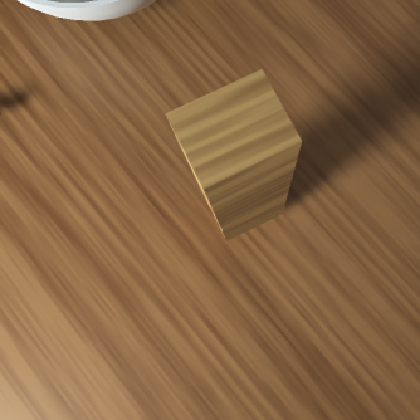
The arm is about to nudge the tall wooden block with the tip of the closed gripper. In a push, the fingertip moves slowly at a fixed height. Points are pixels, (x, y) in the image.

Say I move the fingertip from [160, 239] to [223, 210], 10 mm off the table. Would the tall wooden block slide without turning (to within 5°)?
Yes
